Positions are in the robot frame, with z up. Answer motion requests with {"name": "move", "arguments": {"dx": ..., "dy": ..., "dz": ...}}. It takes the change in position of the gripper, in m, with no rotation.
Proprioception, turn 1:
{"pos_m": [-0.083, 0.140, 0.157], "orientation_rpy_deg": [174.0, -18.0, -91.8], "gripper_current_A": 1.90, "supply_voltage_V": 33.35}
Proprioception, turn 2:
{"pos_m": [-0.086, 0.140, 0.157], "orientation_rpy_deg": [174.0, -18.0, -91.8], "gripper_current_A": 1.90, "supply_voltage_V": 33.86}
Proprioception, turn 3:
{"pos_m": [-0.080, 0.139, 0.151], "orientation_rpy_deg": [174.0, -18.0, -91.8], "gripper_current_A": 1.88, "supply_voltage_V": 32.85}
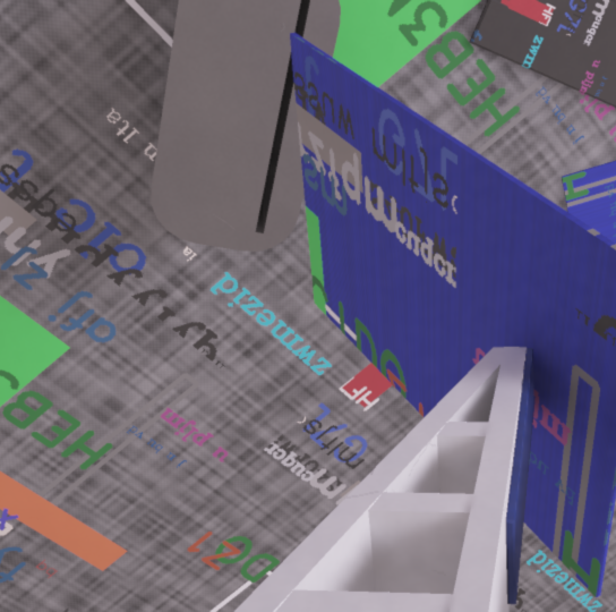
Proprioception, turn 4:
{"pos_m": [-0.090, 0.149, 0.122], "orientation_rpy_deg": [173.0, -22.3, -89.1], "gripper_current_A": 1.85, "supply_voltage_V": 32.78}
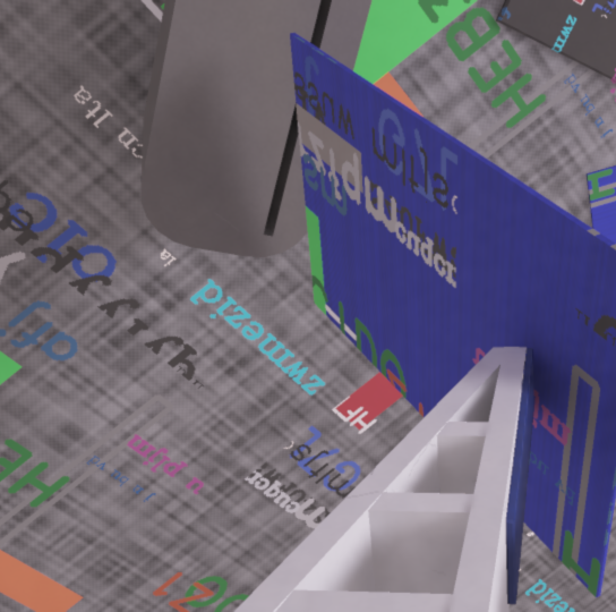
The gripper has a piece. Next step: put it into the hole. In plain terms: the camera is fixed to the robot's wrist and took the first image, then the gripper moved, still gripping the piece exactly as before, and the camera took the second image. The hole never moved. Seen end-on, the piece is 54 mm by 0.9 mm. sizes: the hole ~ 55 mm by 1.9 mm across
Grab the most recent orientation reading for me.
[173.0, -22.3, -89.1]
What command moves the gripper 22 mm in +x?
{"name": "move", "arguments": {"dx": 0.022, "dy": 0.000, "dz": 0.000}}
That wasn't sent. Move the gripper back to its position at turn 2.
{"name": "move", "arguments": {"dx": 0.004, "dy": -0.009, "dz": 0.035}}
